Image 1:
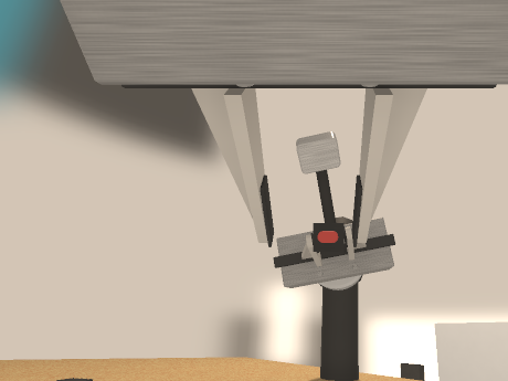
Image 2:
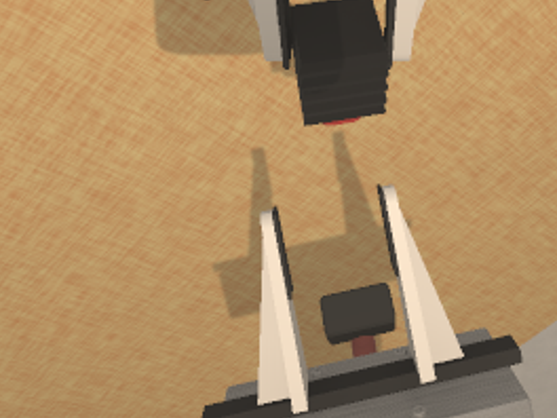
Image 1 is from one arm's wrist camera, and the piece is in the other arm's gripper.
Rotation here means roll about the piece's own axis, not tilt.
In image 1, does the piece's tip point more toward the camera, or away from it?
Toward
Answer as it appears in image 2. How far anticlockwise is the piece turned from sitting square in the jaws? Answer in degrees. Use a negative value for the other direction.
10.9
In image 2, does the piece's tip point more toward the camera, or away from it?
Away
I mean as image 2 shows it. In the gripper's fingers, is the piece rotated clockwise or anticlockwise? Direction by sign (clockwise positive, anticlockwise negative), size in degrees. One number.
-10.9
